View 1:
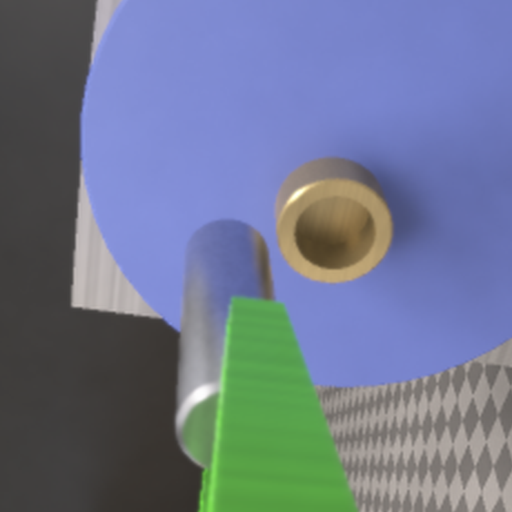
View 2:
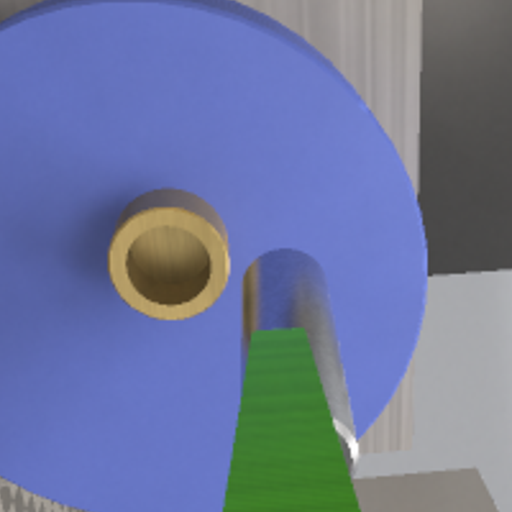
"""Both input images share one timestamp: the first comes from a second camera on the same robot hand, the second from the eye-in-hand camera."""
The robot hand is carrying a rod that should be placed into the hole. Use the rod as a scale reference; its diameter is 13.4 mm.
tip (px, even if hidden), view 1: (226,256)
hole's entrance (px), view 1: (335,233)
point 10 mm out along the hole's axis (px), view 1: (340,260)
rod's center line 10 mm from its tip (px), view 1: (227,285)
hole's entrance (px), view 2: (168,266)
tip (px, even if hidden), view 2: (284,286)
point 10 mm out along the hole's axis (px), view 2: (166,290)
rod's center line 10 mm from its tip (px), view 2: (287,316)
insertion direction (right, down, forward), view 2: [-0.09, -0.51, 0.85]
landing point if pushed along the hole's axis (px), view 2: (278,255)
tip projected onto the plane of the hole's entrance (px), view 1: (228,219)
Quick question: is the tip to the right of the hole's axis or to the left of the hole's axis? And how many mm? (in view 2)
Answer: right, 18.5 mm
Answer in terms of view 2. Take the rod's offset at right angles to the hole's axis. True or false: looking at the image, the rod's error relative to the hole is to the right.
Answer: True
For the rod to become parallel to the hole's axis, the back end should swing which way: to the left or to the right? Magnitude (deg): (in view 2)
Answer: right, 2°
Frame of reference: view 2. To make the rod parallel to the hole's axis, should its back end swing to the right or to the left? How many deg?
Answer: right, 2°
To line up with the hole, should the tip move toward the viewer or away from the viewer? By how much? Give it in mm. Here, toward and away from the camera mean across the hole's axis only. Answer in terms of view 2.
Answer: away, 1.6 mm
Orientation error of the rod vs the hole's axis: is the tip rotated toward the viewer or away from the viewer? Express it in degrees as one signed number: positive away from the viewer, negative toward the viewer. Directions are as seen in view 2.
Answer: -3
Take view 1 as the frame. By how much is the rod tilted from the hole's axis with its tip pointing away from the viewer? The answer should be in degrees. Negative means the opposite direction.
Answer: 2
